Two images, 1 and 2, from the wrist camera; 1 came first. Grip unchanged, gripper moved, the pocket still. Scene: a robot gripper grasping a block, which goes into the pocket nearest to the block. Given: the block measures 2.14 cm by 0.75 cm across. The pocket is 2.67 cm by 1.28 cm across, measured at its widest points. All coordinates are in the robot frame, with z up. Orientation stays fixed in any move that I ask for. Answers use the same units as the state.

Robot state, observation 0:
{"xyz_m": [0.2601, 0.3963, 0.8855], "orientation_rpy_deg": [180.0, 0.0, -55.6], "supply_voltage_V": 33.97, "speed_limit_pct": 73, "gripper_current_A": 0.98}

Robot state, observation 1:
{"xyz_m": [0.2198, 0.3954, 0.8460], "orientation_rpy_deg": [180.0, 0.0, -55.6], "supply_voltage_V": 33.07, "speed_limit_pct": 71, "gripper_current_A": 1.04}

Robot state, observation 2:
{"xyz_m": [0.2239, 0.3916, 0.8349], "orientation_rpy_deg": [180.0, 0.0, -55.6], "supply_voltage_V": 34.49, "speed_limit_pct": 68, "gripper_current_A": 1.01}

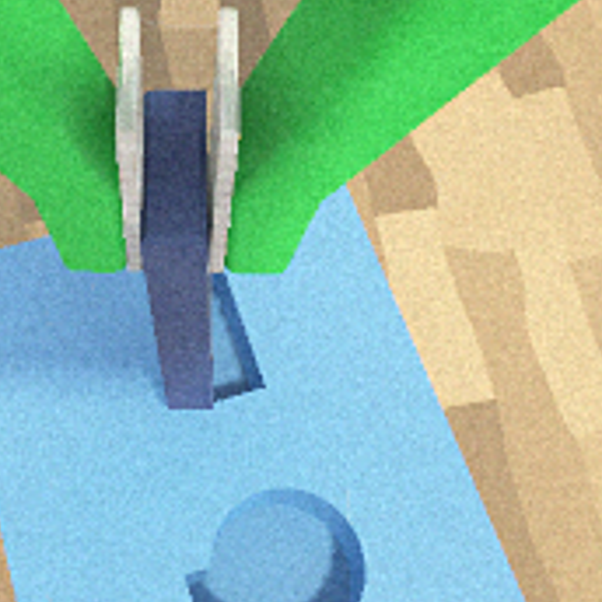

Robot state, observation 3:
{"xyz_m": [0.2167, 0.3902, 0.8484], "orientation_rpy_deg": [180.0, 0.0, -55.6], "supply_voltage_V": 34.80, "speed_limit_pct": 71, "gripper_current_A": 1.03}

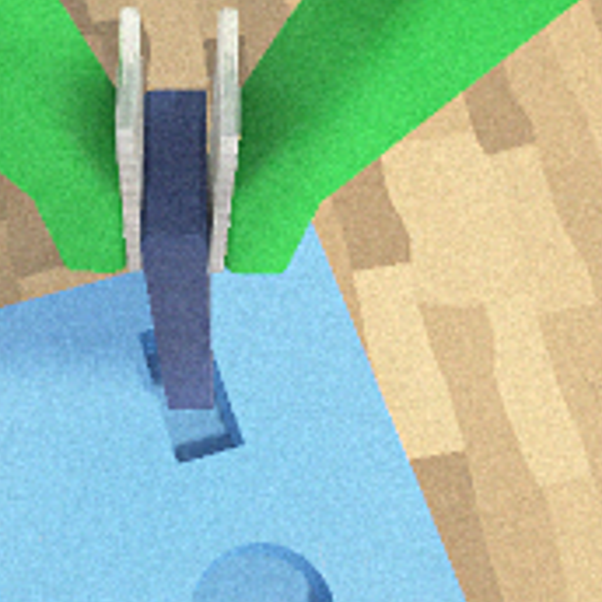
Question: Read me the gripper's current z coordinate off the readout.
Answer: 0.8484
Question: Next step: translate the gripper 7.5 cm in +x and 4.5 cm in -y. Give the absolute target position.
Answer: [0.2917, 0.3452, 0.8484]
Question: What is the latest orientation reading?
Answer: [180.0, 0.0, -55.6]
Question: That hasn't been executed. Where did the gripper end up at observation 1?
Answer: [0.2198, 0.3954, 0.8460]
